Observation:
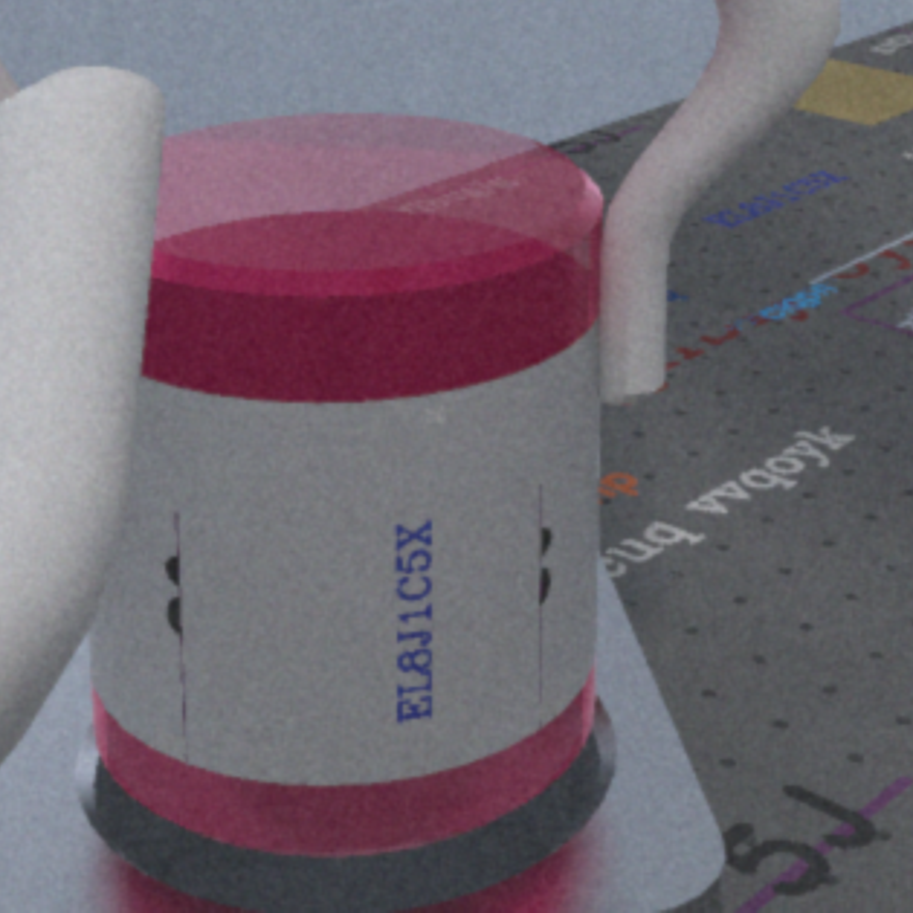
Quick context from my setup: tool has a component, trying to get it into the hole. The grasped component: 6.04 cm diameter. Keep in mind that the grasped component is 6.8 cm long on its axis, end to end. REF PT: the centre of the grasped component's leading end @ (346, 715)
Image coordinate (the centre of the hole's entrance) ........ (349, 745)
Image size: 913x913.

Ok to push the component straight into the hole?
Yes. It's lined up and straight, so slide it straight in.
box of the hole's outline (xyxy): [94, 618, 599, 904]
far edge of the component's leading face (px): (345, 600)
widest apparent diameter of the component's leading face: 466 px
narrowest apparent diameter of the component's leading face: 254 px
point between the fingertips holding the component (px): (338, 378)
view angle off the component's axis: 58.3°
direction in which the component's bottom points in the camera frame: [-0.01, 0.96, 0.26]
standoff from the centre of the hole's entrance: 4.4 mm
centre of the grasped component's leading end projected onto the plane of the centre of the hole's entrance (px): (347, 746)
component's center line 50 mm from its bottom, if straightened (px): (340, 332)
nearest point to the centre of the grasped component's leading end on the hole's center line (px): (348, 713)
